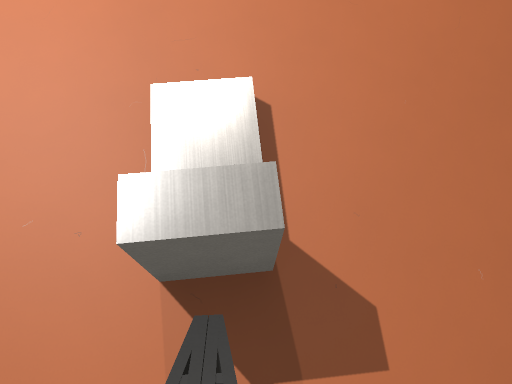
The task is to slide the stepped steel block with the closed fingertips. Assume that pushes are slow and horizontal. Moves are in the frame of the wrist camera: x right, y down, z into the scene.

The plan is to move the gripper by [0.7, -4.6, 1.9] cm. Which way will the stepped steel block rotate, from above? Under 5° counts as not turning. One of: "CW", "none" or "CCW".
CCW

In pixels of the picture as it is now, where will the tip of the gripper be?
[237, 164]

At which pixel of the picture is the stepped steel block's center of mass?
[208, 192]

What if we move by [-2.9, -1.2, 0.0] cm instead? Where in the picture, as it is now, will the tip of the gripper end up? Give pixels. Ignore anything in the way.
[103, 286]
